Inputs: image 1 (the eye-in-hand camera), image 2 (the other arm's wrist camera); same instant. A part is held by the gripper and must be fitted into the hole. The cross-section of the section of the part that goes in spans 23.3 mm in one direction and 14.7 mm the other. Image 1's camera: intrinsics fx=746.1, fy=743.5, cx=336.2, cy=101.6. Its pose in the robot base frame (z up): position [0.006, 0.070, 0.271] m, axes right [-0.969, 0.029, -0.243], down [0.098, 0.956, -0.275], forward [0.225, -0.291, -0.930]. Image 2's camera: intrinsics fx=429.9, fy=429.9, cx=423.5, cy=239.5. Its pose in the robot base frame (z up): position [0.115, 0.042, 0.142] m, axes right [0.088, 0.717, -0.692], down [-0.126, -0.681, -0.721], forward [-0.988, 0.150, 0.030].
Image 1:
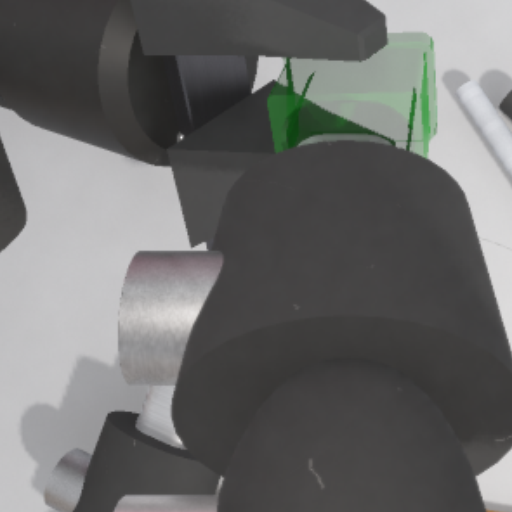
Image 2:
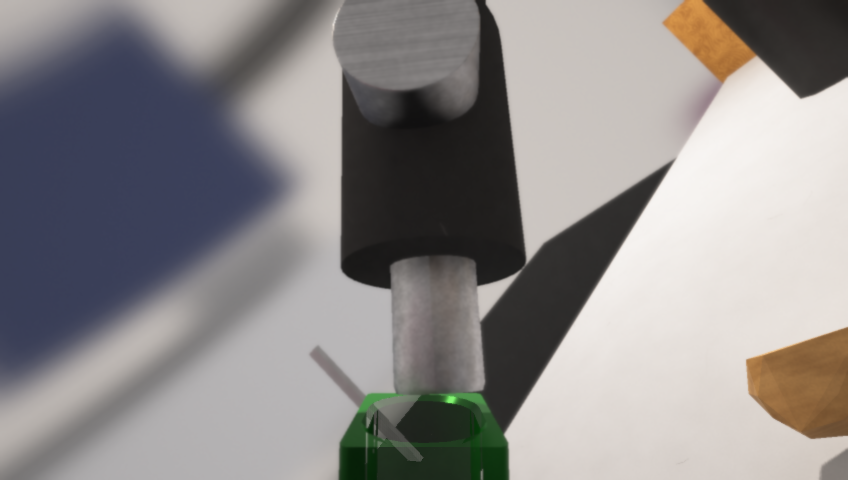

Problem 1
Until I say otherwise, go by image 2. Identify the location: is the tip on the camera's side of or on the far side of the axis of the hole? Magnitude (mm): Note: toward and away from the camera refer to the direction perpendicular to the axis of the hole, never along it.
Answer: 0.0 mm

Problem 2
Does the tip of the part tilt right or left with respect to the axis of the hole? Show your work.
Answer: Tip at (441, 389)
50 mm back along its center line: (427, 128)
If it were straight, that would be at (439, 108)
The difference has a component of 12.7 px left
At about 5.17 px/mm, that's 12.7 / 5.17 = 2.5 mm
Its tail end leans asin(2.5 / 50) = 3° that way, so its tip points right
=> Right

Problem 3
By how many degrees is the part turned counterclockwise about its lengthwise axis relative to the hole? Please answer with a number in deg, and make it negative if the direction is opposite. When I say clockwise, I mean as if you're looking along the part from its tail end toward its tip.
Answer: -6

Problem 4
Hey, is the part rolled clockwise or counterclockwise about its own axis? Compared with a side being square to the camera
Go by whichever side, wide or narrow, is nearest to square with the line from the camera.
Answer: Clockwise

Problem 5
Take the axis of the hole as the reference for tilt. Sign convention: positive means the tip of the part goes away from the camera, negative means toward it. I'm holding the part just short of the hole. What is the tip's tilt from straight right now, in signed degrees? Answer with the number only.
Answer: -9

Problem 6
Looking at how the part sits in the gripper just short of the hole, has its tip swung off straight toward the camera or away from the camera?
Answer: Its tip has swung 9° toward the camera.

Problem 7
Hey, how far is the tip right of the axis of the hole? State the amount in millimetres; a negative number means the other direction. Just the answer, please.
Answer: 2.9

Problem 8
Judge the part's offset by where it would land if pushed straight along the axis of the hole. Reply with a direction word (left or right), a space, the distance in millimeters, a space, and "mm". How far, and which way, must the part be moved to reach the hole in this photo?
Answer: left 2.9 mm
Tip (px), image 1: (345, 164)
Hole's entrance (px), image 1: (347, 142)
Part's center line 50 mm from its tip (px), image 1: (347, 333)
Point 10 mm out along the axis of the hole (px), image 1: (339, 168)
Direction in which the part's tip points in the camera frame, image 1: [0.00, -0.42, 0.91]
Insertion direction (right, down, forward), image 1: [0.15, -0.47, 0.87]
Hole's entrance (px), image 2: (424, 414)
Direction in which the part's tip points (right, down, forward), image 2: [0.05, 0.96, -0.28]
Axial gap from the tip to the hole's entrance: 4.0 mm
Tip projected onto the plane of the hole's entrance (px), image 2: (441, 414)
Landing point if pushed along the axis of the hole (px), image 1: (348, 154)

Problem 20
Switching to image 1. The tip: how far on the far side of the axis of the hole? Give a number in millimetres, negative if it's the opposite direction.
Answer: 2.8

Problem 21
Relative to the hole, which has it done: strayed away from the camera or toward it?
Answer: away
